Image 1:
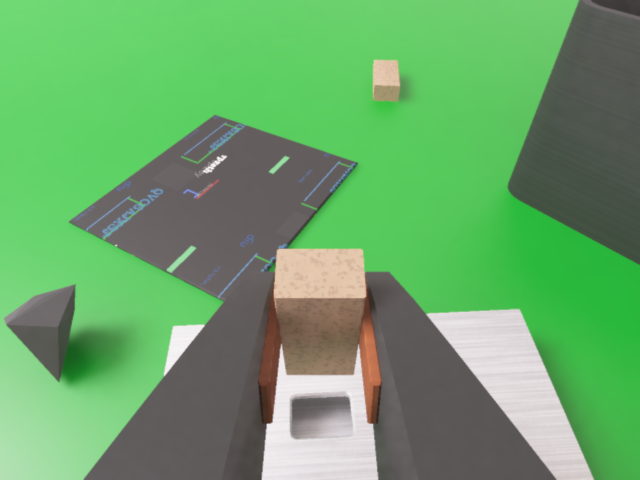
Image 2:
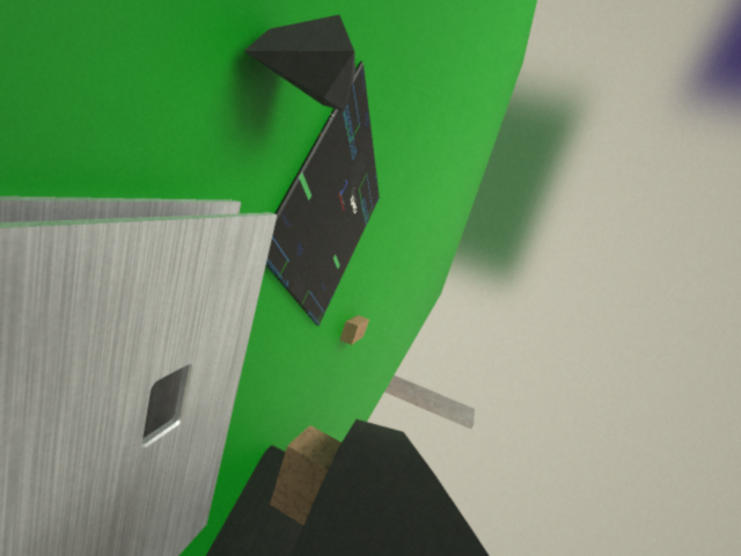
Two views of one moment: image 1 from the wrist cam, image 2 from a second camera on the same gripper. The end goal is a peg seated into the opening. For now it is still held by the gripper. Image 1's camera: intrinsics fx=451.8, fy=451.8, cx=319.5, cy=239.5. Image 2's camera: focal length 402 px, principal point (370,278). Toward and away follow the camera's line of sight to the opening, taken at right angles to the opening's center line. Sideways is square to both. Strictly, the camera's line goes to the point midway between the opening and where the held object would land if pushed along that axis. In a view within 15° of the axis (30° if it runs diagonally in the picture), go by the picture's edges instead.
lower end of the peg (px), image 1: (320,354)
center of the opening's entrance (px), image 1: (321,414)
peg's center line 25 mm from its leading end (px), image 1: (319,281)
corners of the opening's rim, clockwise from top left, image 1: (291,395), (349,392), (354,434), (291,438)
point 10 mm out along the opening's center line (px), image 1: (322,395)
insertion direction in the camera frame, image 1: [0.00, 0.69, 0.73]
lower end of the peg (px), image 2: (291,463)
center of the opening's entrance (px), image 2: (168,404)
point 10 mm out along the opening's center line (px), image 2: (209,425)
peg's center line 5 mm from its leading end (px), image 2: (314,477)
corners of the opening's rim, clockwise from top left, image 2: (153,384), (191,364), (180,421), (142,447)
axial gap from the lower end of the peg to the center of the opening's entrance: 2.8 cm
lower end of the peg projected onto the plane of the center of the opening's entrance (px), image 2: (168,402)
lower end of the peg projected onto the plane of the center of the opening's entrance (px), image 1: (320,414)
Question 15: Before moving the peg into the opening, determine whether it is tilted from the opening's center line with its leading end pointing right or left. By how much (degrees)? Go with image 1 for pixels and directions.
0.0°
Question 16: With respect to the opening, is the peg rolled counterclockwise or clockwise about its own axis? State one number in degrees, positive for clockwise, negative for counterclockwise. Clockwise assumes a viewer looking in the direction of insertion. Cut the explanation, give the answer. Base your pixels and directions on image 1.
3.4
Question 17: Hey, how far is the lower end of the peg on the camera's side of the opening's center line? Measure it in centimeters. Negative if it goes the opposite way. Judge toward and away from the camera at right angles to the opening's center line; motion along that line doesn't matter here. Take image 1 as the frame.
0.0
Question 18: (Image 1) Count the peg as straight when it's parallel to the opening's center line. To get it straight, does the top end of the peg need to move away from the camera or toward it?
Away
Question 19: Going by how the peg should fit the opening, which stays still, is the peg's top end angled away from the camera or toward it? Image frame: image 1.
The top end is angled 5.1 degrees toward the camera.
